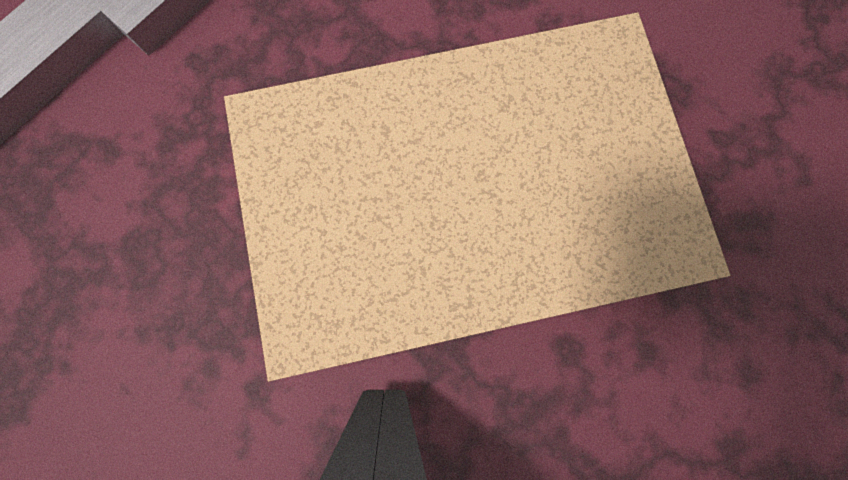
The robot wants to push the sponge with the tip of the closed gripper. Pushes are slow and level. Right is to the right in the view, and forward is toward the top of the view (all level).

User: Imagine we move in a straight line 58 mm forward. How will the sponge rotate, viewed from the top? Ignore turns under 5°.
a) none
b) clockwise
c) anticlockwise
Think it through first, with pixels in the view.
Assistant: The push goes from (384, 394) to (387, 176).
In the view, it goes mostly up.
The center of mass is at (462, 200). Projected to the push's height, it's at (460, 205).
The push's line passes left of the center of mass.
Pushing up, left of the center of mass, turns it clockwise.
Answer: b

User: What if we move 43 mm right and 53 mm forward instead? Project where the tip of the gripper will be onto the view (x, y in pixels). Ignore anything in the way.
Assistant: (545, 193)

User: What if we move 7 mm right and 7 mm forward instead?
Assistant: (412, 364)
